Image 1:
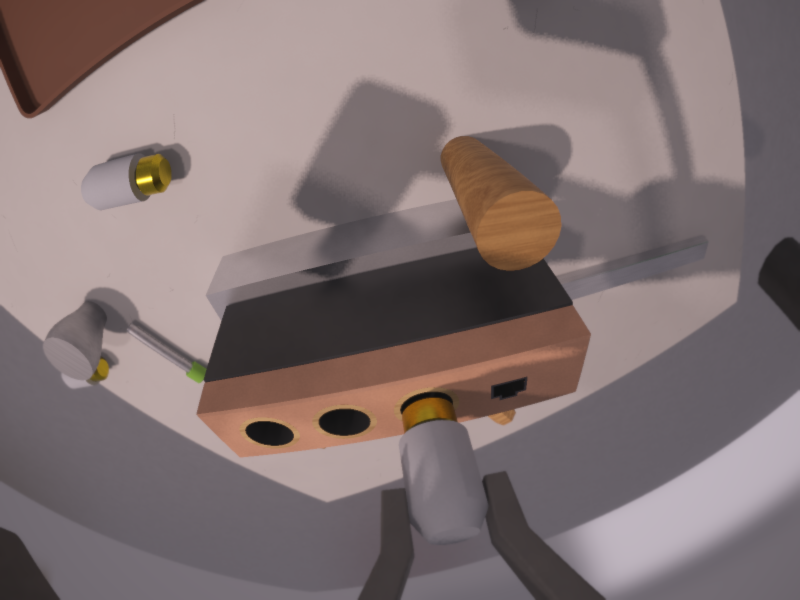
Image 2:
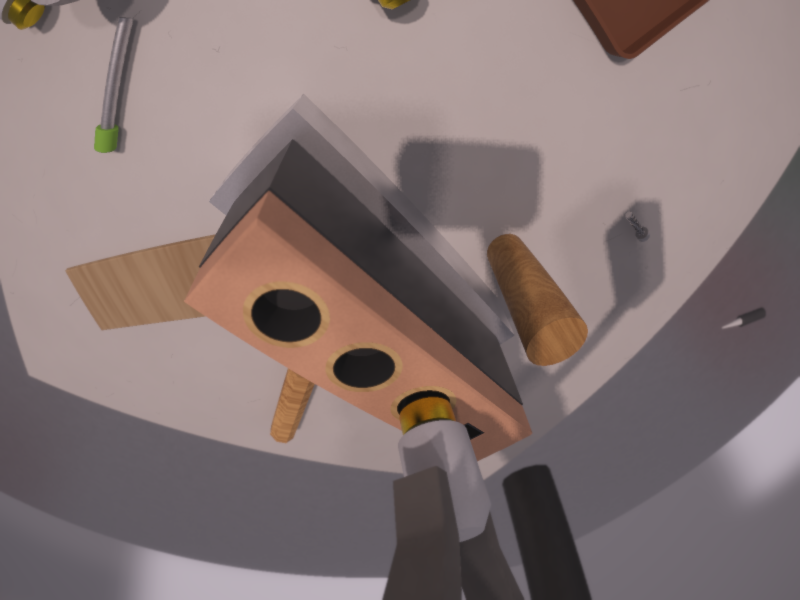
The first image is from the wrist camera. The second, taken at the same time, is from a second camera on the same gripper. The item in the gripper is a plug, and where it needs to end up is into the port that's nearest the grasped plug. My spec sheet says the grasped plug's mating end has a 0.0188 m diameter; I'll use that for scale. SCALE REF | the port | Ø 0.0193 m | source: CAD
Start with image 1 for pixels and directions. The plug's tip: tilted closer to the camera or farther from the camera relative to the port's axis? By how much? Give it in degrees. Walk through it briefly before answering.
If it were straight, the plug would be seen about 57° from end-on
It's seen about 54° from end-on
Its tail end leans 57 - 54 = 3° closer to the camera, so its tip points farther from the camera
Final answer: farther, 3°
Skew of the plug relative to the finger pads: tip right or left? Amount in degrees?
0°
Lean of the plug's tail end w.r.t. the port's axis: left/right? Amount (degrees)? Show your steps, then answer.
Tip at (427, 408)
30 mm back along its center line: (442, 482)
If it were straight, that would be at (441, 484)
The difference has a component of 1.3 px right
At about 3.22 px/mm, that's 1.3 / 3.22 = 0.4 mm
Its tail end leans asin(0.4 / 30) = 1° that way, so its tip points left
Final answer: right, 1°
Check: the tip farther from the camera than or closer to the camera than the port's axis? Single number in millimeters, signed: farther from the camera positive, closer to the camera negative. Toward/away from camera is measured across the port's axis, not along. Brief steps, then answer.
Image 1: tip at (427, 408), port at (426, 407)
Image 2: tip at (423, 407), port at (423, 406)
Let g be the gap along the axis, d the offset away from image 1's camera, and s the offset to the right in image 1
s ≈ 0.0 mm
In image 1 it looks 0.5 mm out along the axis: 0.84 g + 0.55 d = 0.5
In image 2 it looks 0.0 mm across the axis (right is positive): -0.87 d + 0.49 s = 0.0
Solving: g = 0.6 mm, d = 0.0 mm
Final answer: 0.0
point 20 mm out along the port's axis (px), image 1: (436, 456)
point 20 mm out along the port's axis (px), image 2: (432, 455)
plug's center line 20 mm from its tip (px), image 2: (436, 455)
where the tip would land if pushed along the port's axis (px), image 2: (423, 406)
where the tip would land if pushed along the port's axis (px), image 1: (426, 407)
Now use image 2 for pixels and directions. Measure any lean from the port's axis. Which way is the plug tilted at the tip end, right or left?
Left
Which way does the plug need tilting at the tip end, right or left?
Right
